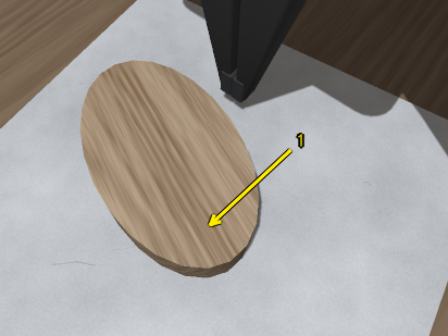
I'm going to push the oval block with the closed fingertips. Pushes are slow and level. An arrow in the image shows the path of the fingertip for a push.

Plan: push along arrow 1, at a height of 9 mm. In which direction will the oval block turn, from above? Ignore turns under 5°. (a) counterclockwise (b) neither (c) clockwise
c
